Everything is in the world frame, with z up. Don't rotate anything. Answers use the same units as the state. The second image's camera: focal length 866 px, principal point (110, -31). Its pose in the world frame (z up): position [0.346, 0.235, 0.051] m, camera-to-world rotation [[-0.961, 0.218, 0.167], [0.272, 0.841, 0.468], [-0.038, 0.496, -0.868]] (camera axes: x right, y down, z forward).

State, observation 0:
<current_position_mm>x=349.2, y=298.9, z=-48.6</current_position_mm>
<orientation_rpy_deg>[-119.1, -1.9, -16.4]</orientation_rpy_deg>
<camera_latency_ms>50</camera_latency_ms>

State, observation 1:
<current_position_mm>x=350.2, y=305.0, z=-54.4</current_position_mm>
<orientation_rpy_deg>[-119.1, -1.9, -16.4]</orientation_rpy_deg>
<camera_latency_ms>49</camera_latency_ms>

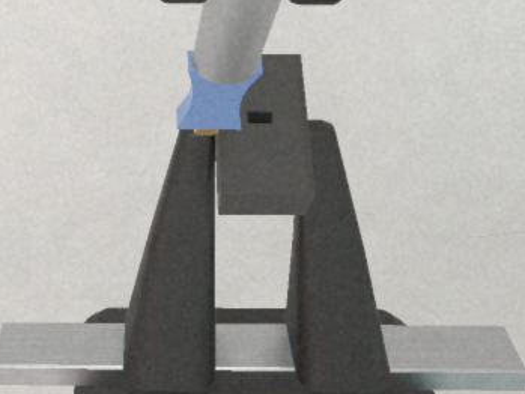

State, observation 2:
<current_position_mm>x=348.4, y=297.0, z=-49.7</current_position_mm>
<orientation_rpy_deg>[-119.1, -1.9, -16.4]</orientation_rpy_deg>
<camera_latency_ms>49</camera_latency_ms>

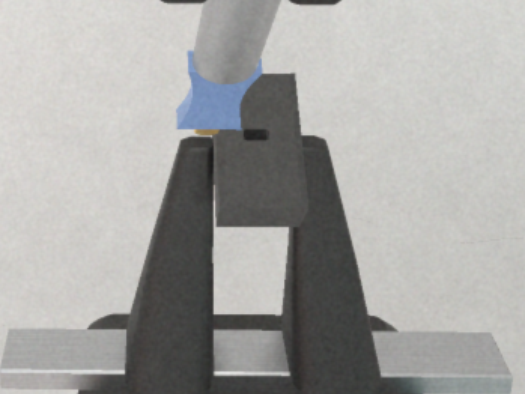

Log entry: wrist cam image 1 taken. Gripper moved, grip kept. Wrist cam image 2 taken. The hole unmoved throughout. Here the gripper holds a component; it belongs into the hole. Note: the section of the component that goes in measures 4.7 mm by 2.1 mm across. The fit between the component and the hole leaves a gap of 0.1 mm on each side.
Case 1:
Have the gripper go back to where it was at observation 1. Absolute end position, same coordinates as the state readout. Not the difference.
x=350.2, y=305.0, z=-54.4
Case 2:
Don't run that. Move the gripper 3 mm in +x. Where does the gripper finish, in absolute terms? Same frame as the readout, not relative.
x=351.4, y=297.0, z=-49.7
